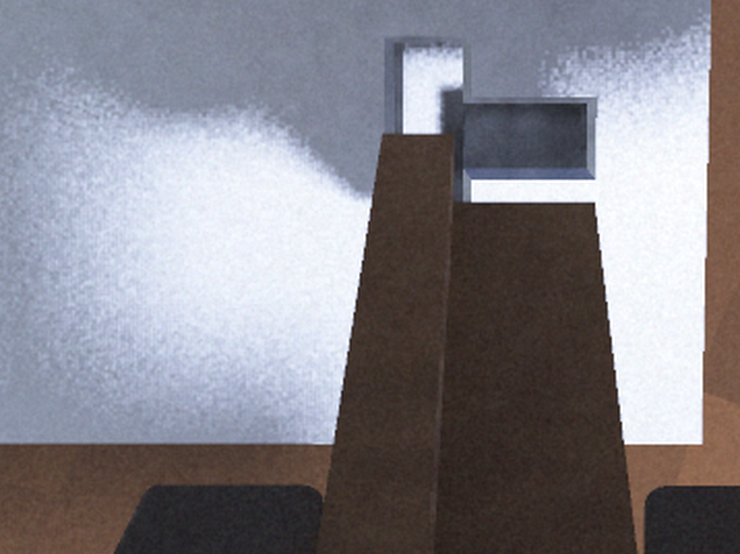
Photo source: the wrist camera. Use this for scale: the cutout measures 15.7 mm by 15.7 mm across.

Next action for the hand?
It's lined up and straight, so push it straight in.
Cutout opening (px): (490, 138)
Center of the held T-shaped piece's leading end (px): (488, 235)
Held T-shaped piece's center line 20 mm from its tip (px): (487, 346)
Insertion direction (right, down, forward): [0.00, -0.20, 0.98]
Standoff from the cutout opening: 22 mm
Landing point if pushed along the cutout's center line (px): (489, 138)
